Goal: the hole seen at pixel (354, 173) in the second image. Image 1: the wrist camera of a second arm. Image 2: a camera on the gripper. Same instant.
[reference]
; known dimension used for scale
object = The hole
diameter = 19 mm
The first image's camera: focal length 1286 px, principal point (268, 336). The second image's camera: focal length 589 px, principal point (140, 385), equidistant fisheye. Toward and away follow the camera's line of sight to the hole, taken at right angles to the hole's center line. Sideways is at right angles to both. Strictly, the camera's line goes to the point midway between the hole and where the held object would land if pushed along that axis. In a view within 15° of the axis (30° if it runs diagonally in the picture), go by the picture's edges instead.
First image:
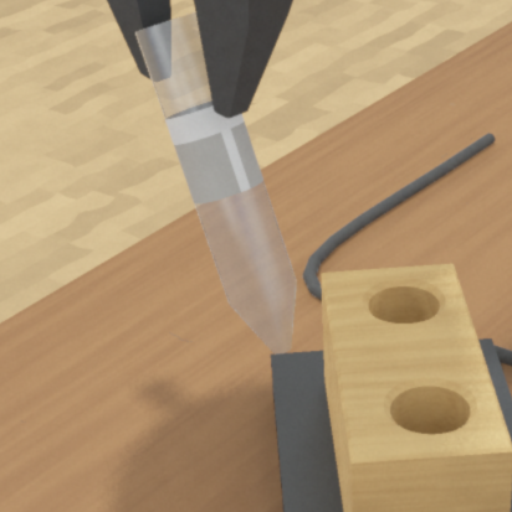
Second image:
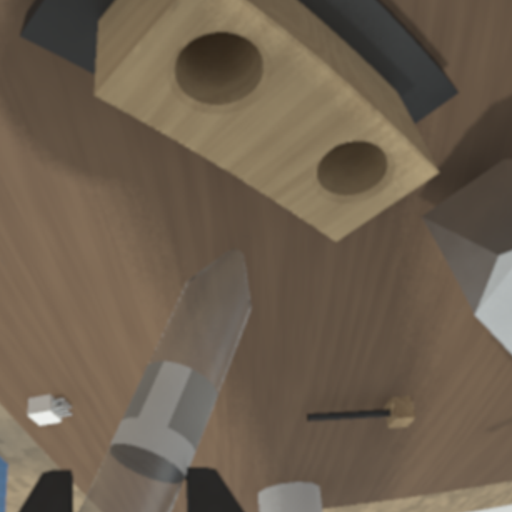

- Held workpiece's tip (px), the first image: (282, 351)
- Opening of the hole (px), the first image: (430, 404)
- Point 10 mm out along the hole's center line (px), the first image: (431, 370)
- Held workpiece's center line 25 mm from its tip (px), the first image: (249, 253)
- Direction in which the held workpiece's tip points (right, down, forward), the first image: [0.31, 0.92, 0.25]
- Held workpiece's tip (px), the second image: (236, 254)
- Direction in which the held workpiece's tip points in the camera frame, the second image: [0.38, -0.82, 0.42]
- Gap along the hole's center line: 11 mm
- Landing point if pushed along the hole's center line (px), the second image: (231, 224)
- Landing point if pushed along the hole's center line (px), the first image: (284, 386)
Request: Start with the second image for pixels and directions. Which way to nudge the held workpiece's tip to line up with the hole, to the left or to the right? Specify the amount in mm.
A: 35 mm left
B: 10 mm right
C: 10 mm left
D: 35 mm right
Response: D
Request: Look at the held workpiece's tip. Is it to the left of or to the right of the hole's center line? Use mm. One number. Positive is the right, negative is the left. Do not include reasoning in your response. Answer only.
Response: -35
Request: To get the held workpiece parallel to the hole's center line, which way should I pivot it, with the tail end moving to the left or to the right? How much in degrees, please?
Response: Right, 22°
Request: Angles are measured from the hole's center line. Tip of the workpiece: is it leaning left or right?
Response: Right.
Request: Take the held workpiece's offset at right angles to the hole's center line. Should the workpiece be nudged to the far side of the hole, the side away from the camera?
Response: No
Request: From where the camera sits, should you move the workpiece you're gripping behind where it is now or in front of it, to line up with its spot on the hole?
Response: In front
